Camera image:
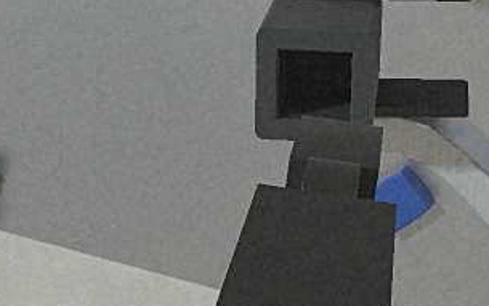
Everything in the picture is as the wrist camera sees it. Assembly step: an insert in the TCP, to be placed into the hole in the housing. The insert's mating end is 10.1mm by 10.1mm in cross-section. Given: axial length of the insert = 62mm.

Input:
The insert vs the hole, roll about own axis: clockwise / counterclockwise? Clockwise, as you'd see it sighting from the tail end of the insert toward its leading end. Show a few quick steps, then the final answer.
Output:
Across its leading end, its midline runs from (299,151) to (375,162)
Matched to the hole, that would run from (298,155) to (375,158)
So it's rolled about 6° clockwise
=> Clockwise
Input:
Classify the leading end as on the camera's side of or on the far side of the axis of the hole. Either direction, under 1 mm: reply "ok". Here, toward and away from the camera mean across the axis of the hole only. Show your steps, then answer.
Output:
Leading end at (337,156), hole at (314,86)
Gap along the axis ≈ 27.7 mm
Pushed straight in, it lands at (351,83)
Its miss has a component of 11.4 px towards the camera
Scale that way ≈ 6.36 px/mm
Offset = 11.4 / 6.36 = 1.8 mm
=> Camera's side
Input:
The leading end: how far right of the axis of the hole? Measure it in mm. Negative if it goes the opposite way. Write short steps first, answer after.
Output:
Leading end at (337,156), hole at (314,86)
Gap along the axis ≈ 27.7 mm
Pushed straight in, it lands at (351,83)
Its miss has a component of 35.3 px right
Scale that way ≈ 6.76 px/mm
Offset = 35.3 / 6.76 = 5.2 mm
=> 5.2
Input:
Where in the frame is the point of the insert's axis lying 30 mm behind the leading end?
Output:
(314,275)
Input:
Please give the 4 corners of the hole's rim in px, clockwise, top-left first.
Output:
(278,50), (352,53), (349,122), (277,119)
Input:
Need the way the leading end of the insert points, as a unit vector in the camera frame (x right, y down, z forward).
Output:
[-0.01, -0.27, 0.96]
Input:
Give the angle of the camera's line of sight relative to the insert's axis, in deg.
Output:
23°
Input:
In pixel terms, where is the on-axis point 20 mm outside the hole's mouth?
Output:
(300,137)
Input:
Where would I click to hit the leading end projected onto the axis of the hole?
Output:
(293,160)
